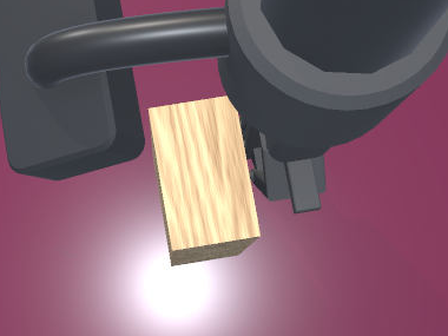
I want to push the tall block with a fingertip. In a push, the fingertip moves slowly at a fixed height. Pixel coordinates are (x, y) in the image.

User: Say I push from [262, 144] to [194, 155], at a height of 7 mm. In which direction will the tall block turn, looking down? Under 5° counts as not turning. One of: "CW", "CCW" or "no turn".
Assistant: CCW
